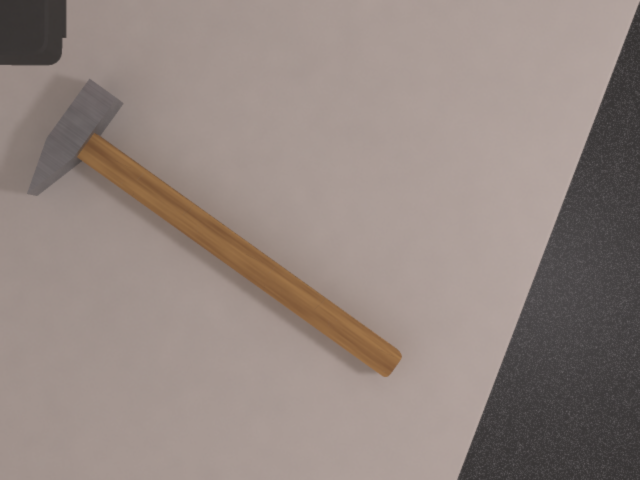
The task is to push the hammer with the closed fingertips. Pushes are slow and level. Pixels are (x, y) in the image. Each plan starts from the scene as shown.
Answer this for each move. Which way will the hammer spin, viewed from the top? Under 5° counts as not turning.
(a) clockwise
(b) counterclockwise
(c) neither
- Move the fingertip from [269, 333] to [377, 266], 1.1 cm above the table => b
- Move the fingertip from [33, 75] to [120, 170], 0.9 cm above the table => c
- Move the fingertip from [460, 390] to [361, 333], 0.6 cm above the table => c
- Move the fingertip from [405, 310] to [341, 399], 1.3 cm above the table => a
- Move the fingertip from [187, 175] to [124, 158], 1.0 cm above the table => a
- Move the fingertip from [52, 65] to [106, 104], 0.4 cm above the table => a
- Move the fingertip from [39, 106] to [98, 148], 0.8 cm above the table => c
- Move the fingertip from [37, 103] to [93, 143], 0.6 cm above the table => c
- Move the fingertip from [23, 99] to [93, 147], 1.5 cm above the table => c
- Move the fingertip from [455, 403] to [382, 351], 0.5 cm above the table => c
